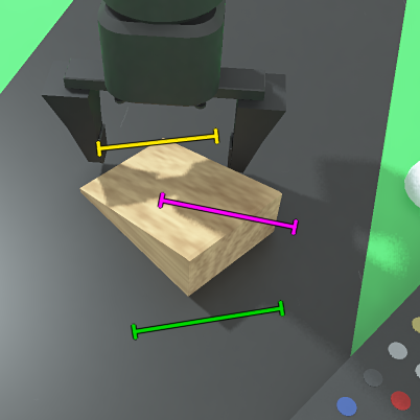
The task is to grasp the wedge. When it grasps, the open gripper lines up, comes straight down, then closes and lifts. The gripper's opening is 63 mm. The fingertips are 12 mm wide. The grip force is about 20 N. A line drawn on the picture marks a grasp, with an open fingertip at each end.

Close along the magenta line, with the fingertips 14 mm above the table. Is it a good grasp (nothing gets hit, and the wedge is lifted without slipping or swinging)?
No.
